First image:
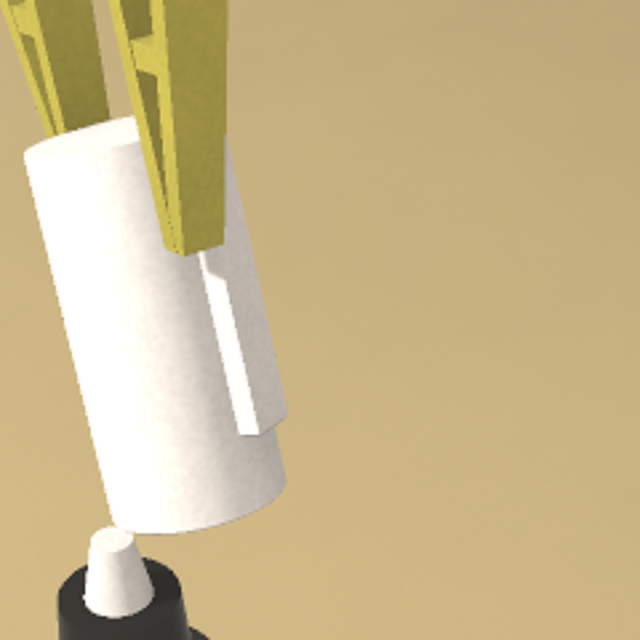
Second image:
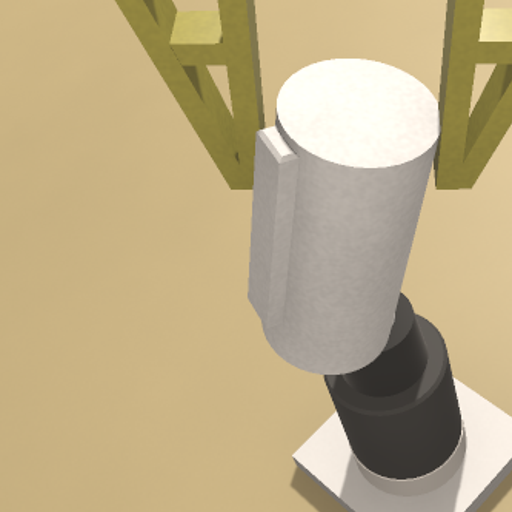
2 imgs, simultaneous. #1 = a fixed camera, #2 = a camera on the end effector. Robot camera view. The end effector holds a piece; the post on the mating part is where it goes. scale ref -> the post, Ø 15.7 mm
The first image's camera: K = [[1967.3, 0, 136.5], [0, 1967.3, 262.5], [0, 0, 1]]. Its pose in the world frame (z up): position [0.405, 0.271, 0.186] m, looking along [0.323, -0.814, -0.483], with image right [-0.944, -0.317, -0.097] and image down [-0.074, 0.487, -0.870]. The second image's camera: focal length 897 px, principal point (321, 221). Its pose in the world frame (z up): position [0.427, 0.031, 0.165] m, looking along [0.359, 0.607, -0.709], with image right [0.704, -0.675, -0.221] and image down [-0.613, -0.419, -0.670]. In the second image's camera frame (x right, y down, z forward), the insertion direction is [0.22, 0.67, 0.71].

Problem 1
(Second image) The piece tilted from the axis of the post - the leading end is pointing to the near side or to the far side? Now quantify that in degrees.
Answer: 5.2° to the far side
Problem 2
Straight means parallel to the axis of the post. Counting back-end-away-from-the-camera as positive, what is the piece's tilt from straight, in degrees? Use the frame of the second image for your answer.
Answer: -5.2 degrees
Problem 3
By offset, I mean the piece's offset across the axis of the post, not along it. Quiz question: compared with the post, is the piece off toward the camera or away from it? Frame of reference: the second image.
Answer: Toward it
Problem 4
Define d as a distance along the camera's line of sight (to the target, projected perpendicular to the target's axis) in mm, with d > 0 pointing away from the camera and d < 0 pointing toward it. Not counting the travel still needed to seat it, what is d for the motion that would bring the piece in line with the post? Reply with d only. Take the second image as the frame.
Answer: 7.3
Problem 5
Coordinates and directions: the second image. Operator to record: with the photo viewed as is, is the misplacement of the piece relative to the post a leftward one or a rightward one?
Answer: Leftward
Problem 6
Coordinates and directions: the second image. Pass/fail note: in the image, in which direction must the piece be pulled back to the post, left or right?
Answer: Right
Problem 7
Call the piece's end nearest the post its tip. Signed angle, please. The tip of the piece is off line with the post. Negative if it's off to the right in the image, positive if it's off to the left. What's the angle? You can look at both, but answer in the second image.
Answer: 17.3°
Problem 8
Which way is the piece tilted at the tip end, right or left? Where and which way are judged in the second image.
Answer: Left
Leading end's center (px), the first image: (199, 500)
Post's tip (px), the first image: (111, 539)
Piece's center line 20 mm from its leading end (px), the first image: (159, 327)
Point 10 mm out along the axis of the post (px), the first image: (102, 465)
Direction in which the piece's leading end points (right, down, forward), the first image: [0.22, 0.95, 0.21]
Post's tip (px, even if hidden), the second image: (362, 289)
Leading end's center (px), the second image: (325, 320)
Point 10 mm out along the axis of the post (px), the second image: (350, 249)
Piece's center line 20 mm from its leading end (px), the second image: (340, 232)
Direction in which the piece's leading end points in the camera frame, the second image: [-0.09, 0.67, 0.73]
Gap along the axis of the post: 0.47 cm
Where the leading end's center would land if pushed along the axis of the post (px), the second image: (332, 338)
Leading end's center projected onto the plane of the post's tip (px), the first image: (202, 534)
